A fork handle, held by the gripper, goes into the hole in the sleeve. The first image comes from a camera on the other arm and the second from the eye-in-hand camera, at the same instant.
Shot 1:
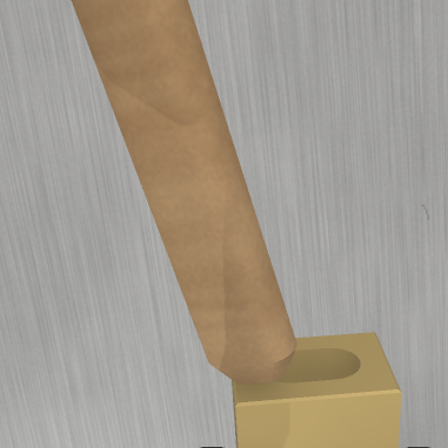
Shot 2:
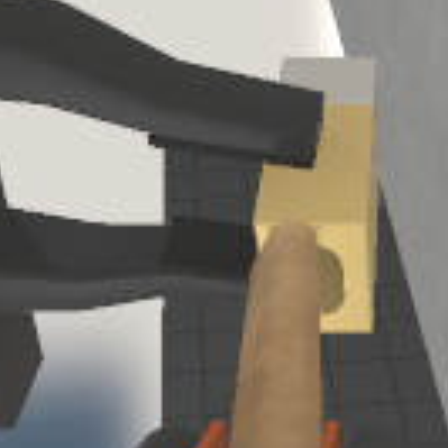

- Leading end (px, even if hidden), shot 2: (285,249)
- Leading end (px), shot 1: (259,374)
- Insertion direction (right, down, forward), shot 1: [0.01, 0.86, 0.51]
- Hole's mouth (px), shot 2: (316,281)
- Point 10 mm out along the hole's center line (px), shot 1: (310,308)
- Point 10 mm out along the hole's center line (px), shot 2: (311,321)
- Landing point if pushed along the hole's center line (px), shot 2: (286,243)
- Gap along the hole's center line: 1.7 mm
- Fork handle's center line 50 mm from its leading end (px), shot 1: (140,32)

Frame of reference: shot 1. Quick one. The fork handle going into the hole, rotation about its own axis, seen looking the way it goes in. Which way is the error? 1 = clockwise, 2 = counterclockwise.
1

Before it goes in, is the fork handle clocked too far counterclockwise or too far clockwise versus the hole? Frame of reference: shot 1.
clockwise

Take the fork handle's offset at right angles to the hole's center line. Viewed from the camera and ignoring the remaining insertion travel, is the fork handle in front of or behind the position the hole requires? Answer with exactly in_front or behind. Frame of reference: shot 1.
in_front

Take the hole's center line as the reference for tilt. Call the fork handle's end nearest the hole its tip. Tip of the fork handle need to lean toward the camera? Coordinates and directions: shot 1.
No
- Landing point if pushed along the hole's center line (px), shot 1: (260,383)
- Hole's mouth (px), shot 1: (310,364)

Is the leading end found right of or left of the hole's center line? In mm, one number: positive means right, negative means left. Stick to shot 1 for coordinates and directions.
-7.9

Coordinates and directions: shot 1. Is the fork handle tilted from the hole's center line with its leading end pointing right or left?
Right

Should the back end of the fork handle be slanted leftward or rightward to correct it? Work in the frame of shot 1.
It should be slanted rightward.
